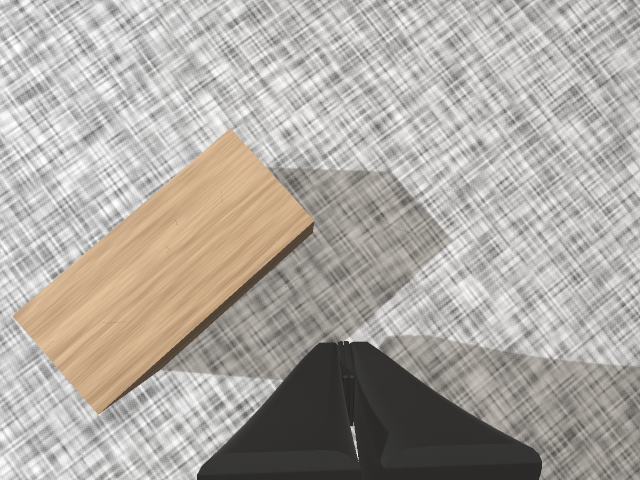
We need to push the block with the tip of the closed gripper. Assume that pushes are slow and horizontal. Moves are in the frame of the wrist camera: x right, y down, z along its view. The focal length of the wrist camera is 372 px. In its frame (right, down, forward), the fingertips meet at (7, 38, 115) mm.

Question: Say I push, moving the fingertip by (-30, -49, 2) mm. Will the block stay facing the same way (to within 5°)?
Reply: No.
